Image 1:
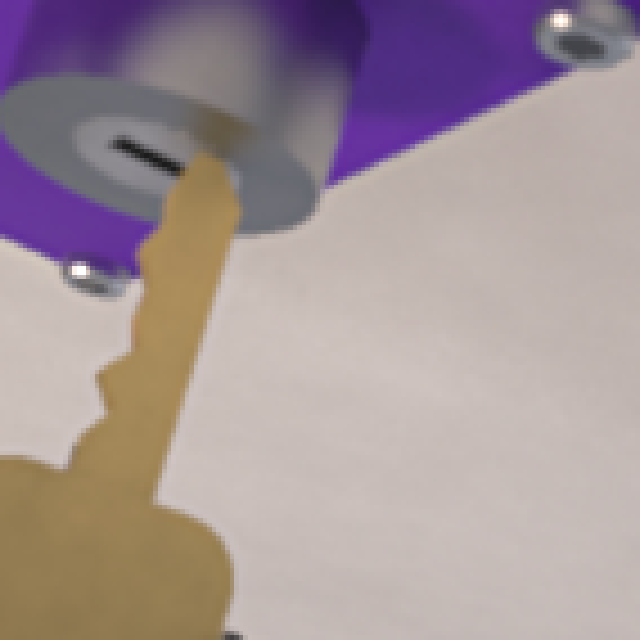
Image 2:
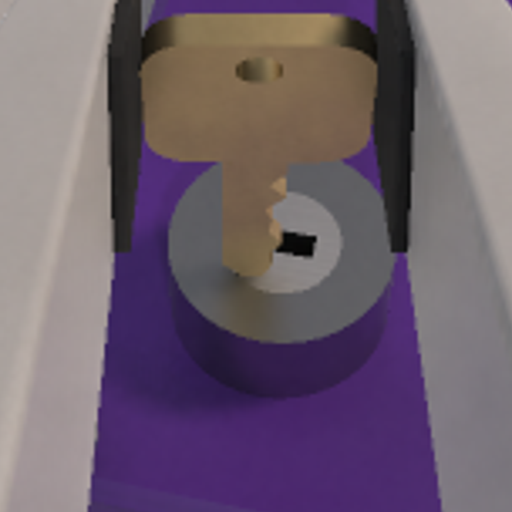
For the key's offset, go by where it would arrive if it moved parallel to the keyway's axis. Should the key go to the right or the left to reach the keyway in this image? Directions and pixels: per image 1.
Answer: The left
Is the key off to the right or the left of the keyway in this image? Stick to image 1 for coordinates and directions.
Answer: The right
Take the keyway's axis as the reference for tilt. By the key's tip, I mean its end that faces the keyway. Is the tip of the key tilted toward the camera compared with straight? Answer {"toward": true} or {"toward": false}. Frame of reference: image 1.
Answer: {"toward": false}
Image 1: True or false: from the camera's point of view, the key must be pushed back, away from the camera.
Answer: True
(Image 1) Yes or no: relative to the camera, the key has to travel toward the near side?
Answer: No
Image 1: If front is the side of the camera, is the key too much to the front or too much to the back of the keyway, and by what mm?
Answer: Too much to the front, 3 mm.
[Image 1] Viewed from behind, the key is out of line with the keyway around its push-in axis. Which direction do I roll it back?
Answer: Clockwise
